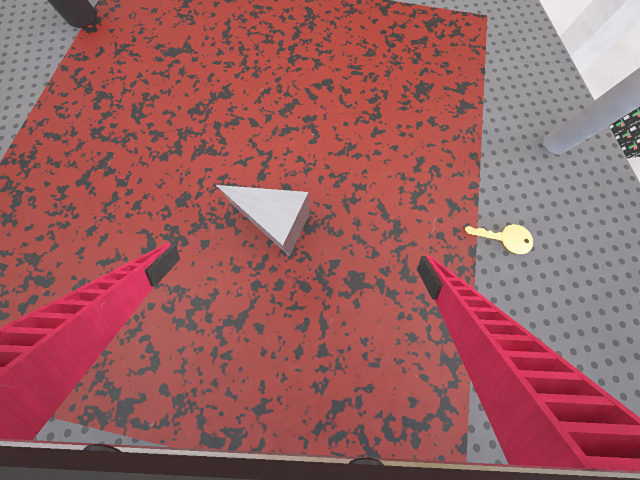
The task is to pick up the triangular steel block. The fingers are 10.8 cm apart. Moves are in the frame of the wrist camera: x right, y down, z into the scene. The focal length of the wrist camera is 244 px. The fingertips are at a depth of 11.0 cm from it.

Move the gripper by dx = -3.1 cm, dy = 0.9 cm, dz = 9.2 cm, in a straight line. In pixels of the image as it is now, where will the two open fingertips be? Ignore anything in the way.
(205, 257) and (336, 263)

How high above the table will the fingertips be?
-1.5 cm

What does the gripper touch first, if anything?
The table

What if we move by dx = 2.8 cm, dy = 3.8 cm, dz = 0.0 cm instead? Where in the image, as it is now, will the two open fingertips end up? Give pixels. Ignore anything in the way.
(240, 337) and (481, 348)

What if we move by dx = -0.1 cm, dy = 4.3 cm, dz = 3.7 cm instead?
(213, 319) and (392, 328)

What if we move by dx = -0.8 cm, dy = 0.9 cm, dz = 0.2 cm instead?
(164, 270) and (399, 281)

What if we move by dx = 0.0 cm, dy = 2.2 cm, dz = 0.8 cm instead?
(188, 297) and (411, 307)
